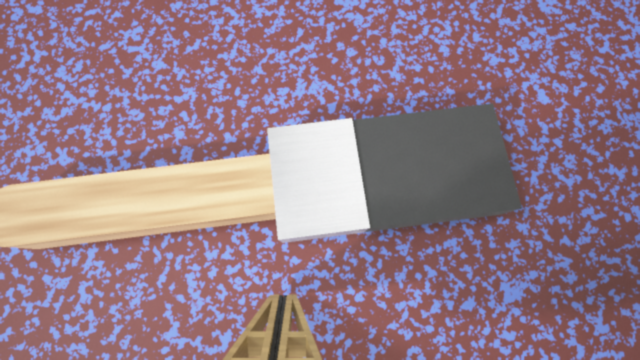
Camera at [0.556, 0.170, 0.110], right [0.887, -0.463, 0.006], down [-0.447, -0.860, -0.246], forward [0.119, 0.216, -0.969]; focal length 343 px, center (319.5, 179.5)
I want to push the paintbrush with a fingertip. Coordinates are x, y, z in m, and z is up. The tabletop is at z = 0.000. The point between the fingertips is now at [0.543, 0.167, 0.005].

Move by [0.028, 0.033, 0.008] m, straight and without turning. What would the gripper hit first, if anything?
The paintbrush
